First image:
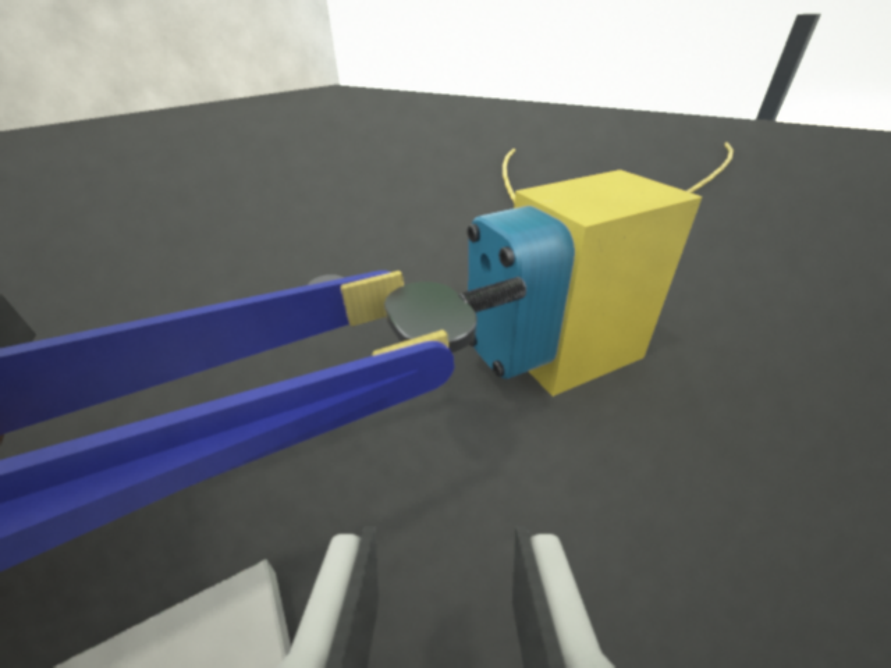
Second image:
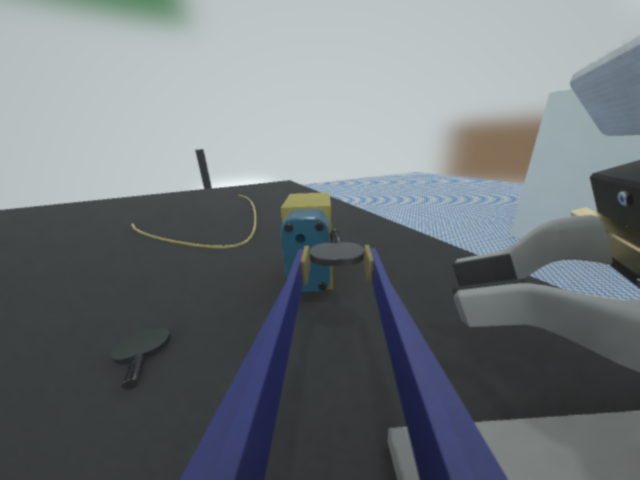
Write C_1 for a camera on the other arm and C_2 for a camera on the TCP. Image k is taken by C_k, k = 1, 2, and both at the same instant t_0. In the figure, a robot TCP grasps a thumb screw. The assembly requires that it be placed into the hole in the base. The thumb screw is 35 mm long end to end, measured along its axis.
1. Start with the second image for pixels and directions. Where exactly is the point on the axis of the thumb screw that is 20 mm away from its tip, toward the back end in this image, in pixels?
(336, 248)
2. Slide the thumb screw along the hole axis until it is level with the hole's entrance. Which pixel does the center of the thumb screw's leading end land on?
(334, 233)
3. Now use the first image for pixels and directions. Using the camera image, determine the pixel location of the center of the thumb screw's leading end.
(520, 287)
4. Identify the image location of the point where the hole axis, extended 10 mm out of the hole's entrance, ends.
(456, 271)
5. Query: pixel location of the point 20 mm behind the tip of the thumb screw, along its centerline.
(452, 307)
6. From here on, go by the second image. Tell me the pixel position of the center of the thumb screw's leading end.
(334, 234)
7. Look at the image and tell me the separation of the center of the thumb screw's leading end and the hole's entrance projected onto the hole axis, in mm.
1.8
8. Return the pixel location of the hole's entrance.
(300, 238)
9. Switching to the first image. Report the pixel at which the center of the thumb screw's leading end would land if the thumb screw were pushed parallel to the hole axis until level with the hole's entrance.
(526, 285)
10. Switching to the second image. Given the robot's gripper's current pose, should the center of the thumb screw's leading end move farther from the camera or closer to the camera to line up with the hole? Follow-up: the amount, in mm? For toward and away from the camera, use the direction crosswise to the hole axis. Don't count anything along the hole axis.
5.5 mm farther
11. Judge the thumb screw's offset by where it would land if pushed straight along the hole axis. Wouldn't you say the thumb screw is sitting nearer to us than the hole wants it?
Yes
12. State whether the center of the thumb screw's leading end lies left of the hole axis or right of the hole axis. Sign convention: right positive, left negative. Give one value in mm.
20.1
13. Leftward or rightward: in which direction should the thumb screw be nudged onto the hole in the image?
Leftward
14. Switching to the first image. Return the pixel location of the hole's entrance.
(485, 263)
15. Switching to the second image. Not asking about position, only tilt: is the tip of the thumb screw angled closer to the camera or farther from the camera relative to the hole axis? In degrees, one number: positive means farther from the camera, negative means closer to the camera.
0
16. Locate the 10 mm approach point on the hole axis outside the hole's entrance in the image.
(298, 245)
